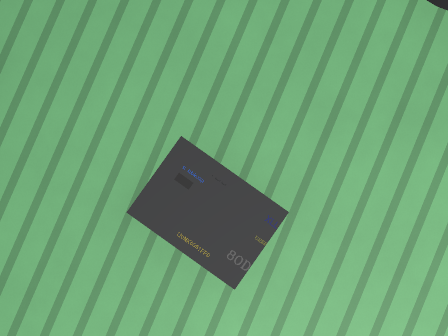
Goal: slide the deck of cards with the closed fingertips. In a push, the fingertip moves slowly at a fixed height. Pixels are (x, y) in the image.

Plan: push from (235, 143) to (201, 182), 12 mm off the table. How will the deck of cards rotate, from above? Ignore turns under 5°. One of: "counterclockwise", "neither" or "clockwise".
counterclockwise
